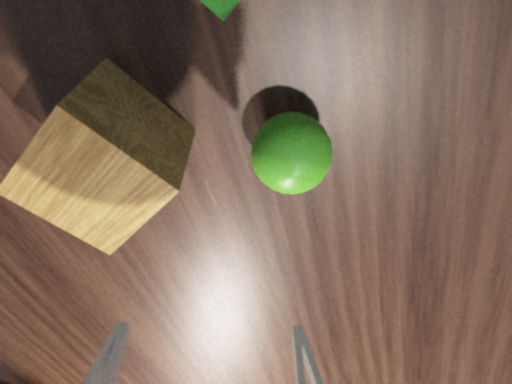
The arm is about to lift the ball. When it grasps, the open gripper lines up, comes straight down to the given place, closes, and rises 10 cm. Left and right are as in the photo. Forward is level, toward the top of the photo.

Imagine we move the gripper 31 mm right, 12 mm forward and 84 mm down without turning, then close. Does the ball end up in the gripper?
Yes

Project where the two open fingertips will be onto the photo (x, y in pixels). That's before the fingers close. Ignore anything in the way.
(232, 160) and (340, 163)

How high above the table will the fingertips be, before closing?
24 mm
